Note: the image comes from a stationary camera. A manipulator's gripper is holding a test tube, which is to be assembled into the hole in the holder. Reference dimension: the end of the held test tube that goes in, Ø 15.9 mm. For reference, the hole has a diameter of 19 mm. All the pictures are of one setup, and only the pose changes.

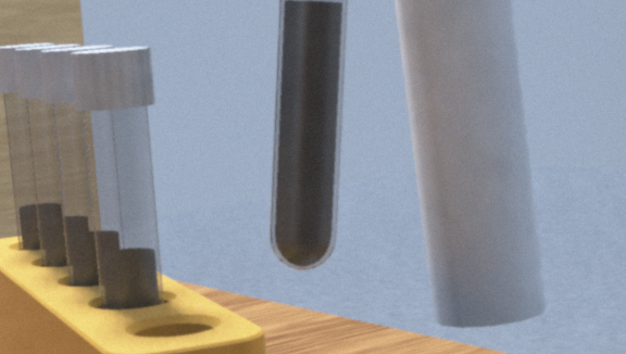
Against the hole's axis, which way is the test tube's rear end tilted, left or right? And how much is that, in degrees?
6 degrees right

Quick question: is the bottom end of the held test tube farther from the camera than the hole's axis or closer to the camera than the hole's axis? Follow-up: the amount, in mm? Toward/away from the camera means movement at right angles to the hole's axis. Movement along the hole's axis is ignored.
9.0 mm farther

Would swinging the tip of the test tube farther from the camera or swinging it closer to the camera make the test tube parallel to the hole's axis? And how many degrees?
2 degrees farther
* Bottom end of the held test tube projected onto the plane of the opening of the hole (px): (304, 306)

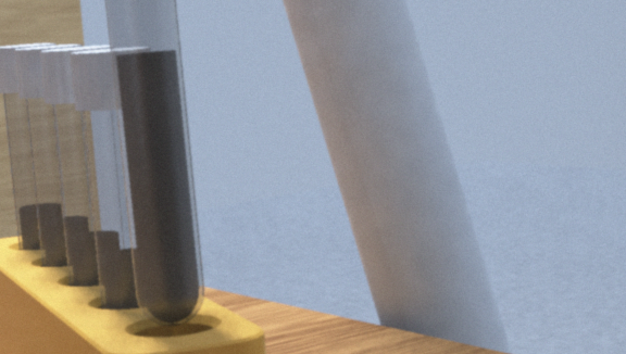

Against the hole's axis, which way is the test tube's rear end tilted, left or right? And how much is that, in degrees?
1 degree left

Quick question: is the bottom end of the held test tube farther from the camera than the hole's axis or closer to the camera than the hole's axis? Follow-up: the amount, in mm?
0.4 mm closer

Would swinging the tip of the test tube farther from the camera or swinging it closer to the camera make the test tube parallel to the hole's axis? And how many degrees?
1 degree farther
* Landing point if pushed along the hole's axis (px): (173, 325)

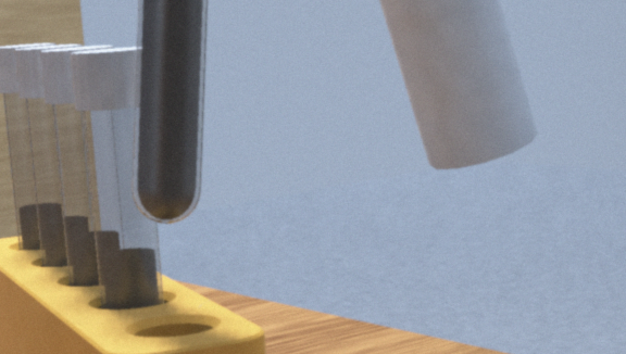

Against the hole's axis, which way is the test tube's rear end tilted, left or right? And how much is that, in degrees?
7 degrees right

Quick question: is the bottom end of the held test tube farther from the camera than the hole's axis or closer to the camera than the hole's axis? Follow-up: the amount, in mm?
0.1 mm farther

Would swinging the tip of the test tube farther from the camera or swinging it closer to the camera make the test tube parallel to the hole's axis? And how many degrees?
5 degrees farther
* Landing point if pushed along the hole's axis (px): (174, 325)

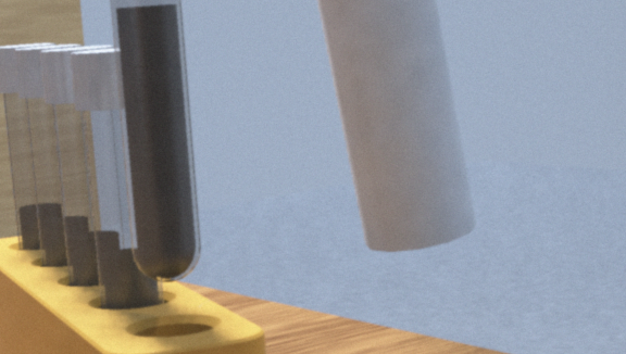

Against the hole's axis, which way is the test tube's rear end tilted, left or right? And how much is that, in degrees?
0 degrees

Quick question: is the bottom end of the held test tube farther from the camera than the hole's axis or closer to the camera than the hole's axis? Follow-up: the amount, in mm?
0.0 mm

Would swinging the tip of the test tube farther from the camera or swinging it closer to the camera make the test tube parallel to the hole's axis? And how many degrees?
0 degrees
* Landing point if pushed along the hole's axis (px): (173, 325)

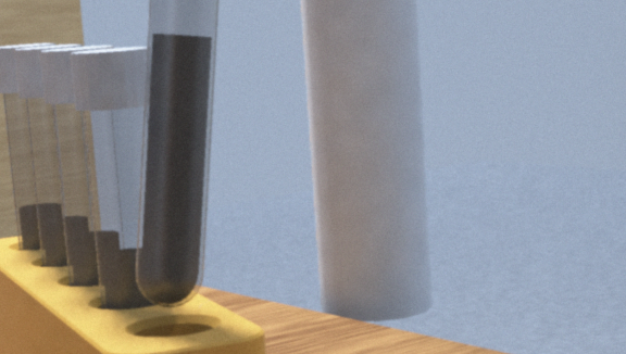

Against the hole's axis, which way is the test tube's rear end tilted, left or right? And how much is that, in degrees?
8 degrees right

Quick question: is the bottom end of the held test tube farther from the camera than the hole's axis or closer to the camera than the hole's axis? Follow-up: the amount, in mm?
3.2 mm farther

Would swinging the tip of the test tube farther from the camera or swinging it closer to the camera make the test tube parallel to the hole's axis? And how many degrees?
2 degrees farther
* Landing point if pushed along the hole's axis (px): (169, 322)

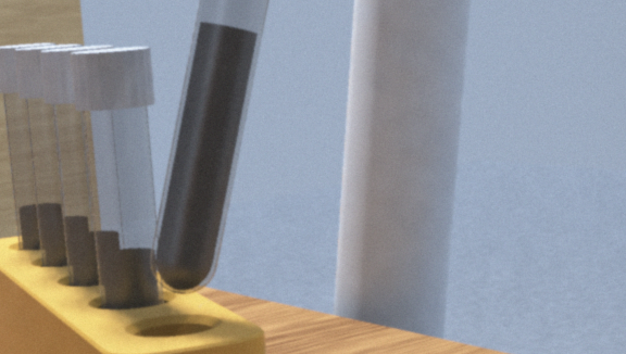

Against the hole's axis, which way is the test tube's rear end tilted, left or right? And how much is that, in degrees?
16 degrees right

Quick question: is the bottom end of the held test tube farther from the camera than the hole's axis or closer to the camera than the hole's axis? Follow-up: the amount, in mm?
4.9 mm farther

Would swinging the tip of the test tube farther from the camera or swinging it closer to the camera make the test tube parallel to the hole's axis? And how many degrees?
4 degrees farther
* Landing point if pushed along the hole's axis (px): (180, 320)

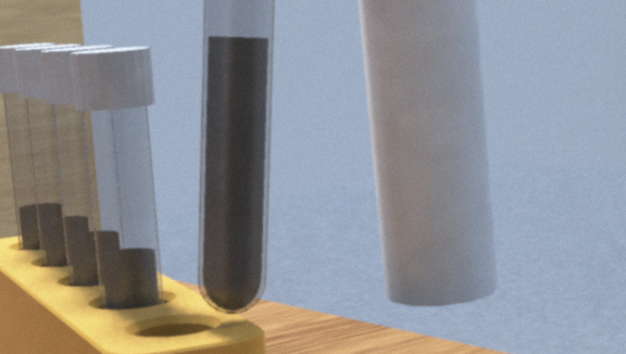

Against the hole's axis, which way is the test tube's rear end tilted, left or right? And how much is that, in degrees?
6 degrees right

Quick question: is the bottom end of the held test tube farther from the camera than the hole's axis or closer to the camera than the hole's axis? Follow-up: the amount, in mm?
3.7 mm closer

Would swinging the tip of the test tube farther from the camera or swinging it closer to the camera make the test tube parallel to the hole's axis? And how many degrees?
1 degree farther
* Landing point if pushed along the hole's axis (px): (232, 324)
